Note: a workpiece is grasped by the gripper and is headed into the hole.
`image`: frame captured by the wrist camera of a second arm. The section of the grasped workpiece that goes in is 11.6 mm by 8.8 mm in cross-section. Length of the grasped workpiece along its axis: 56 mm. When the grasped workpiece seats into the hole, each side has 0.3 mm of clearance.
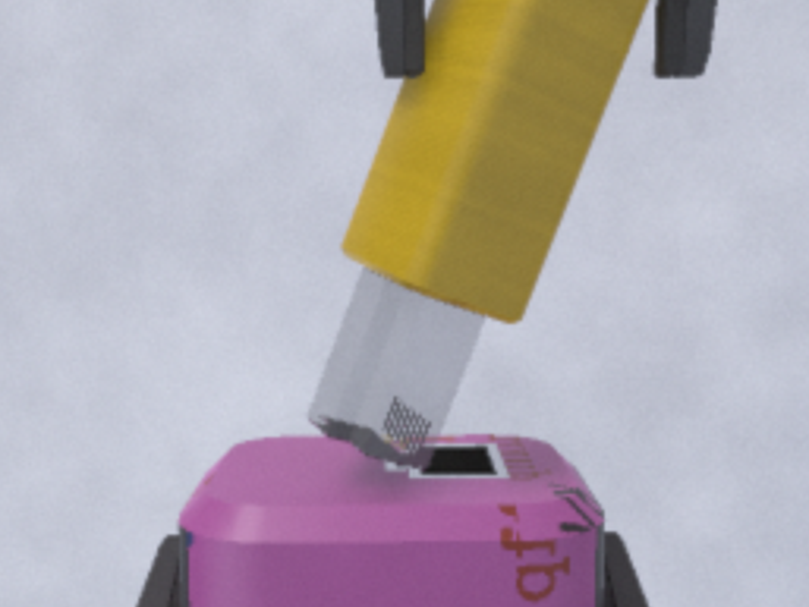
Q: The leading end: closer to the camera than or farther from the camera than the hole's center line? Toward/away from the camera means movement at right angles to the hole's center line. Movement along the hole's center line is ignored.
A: Closer

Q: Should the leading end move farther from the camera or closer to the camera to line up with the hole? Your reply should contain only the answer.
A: Farther

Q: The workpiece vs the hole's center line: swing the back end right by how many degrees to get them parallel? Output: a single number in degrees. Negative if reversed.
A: -21

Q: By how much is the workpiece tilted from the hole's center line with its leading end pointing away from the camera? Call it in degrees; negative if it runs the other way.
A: -1

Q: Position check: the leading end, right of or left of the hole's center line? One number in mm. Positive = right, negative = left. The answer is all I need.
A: -8

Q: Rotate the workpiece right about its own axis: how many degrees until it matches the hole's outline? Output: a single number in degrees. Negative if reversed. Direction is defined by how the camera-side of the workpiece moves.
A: -27

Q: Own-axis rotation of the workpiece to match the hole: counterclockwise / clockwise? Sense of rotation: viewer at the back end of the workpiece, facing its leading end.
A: Clockwise

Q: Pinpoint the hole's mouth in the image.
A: [455, 460]

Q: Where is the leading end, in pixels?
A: [367, 441]

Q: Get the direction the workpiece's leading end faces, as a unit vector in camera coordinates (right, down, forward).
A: [-0.36, 0.93, 0.12]

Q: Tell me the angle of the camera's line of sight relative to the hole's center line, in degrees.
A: 77 deg

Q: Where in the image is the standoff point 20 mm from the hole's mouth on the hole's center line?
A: [456, 256]

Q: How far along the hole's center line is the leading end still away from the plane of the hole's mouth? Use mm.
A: 4 mm

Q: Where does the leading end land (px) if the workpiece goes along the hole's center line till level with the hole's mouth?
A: [367, 479]
